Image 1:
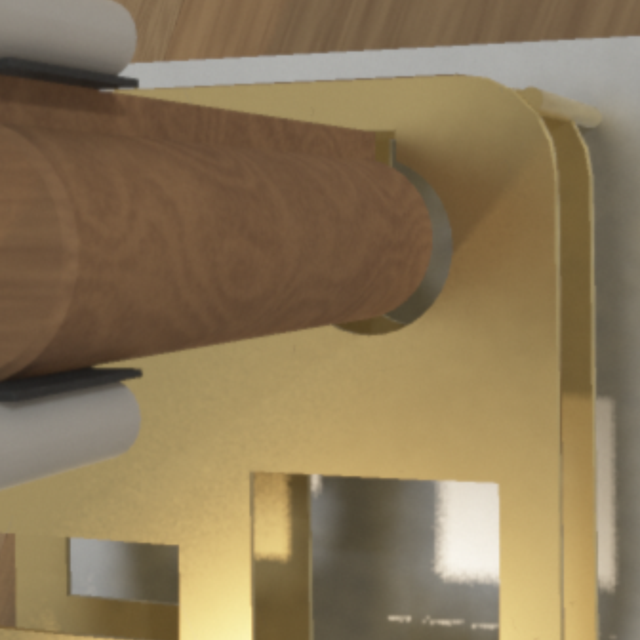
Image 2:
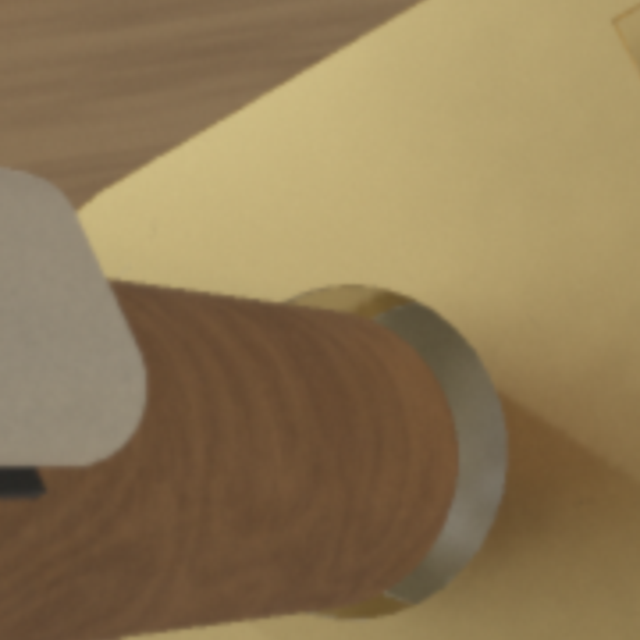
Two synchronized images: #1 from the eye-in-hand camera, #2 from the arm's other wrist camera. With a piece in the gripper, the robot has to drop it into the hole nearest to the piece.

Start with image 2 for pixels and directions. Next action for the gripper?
It's lined up and straight, so push it straight in.
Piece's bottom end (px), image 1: (359,238)
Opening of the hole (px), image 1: (367,246)
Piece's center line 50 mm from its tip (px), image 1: (240,242)
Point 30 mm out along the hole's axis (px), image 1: (303,248)
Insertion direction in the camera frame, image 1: [0.32, 0.00, 0.95]
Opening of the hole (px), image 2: (347,452)
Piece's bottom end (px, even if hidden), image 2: (321,459)
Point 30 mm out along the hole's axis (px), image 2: (230,451)
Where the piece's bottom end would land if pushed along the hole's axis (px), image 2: (336,459)
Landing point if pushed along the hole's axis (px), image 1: (367,238)
